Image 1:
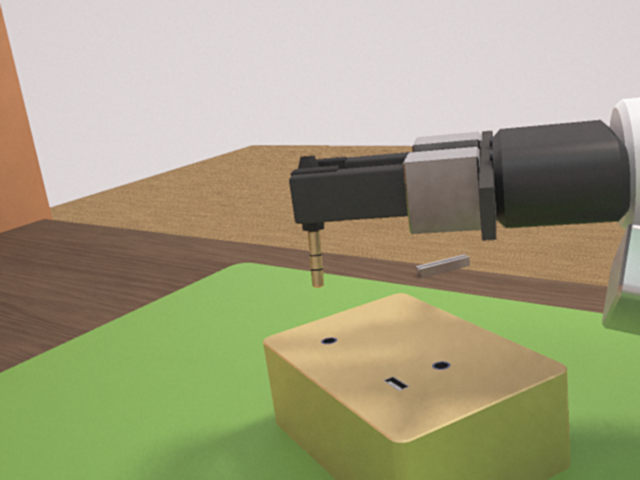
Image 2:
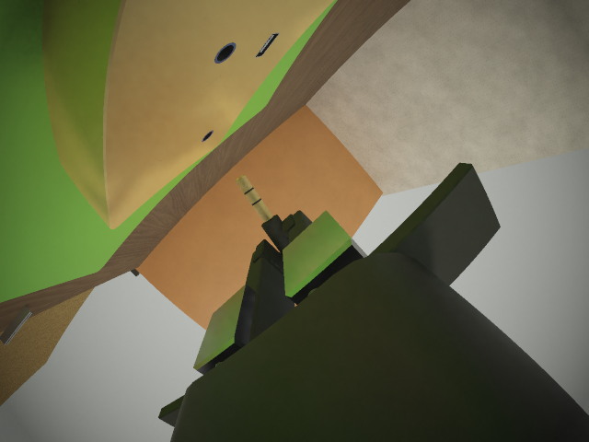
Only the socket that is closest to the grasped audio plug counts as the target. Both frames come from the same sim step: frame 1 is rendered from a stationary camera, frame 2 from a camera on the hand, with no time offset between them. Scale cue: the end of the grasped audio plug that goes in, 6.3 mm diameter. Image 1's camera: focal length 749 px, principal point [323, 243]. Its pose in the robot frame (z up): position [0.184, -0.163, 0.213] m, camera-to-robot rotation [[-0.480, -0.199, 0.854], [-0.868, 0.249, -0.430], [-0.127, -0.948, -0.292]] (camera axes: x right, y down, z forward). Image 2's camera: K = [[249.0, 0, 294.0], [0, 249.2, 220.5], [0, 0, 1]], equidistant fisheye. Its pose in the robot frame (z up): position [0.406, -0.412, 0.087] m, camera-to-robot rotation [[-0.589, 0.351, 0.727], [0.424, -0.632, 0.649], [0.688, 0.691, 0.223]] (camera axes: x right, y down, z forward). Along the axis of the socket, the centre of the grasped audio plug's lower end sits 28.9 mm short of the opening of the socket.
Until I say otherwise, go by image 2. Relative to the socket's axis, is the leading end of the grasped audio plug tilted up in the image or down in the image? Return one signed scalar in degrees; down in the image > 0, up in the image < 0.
-10.6
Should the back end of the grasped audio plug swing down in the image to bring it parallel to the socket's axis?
no
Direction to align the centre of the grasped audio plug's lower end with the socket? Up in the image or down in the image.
up
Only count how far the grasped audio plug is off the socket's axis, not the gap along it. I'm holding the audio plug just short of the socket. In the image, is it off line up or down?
down
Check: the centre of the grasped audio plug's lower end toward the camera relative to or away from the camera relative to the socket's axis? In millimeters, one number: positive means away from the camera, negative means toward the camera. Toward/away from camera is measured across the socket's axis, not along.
3.4
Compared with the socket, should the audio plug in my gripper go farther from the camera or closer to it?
It should go closer to the camera.
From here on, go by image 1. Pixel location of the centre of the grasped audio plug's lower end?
[318, 287]
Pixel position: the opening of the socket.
[329, 340]
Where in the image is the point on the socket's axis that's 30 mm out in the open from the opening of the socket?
[321, 287]
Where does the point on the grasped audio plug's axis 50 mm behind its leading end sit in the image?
[310, 191]
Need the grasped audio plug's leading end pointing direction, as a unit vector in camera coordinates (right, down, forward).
[0.08, 0.99, 0.12]
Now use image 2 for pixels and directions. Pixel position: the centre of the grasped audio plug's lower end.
[239, 176]
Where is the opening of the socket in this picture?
[207, 136]
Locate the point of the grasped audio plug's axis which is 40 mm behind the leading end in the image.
[279, 234]
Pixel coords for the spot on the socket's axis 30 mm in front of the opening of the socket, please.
[245, 173]
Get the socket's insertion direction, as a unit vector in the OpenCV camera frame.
[-0.69, -0.69, -0.22]
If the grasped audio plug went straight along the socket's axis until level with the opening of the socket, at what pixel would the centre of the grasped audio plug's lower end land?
[204, 141]
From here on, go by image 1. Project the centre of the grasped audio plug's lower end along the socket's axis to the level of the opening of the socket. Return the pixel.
[325, 337]
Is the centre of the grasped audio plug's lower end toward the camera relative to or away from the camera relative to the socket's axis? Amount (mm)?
away, 4.5 mm
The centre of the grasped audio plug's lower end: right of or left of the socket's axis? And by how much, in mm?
left, 1.8 mm
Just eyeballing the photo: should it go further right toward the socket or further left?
It should go further right.
